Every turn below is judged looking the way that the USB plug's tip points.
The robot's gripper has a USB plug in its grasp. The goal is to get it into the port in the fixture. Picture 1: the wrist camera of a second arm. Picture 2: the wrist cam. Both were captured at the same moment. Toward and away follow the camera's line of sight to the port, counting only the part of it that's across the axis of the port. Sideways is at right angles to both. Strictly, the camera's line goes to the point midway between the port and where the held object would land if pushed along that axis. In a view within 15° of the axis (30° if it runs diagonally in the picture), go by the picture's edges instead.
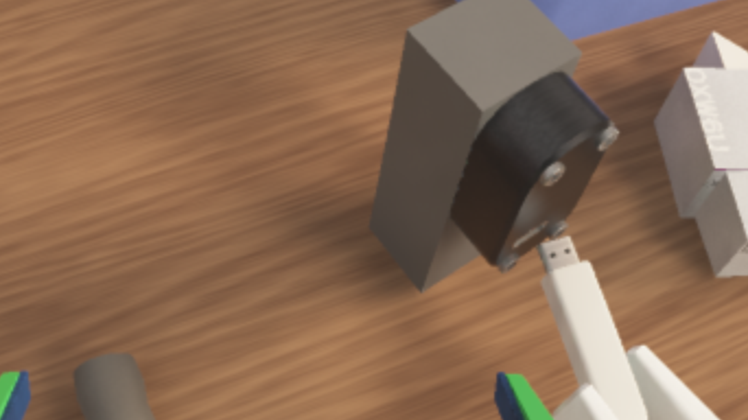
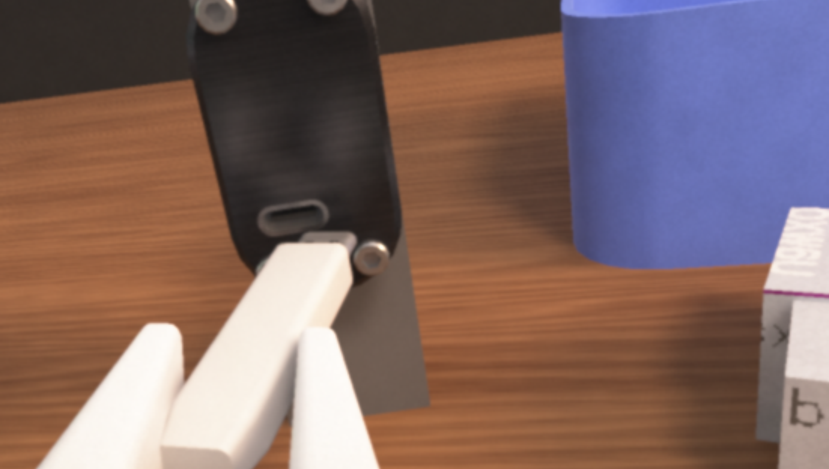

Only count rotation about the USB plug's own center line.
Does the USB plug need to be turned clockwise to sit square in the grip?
Yes
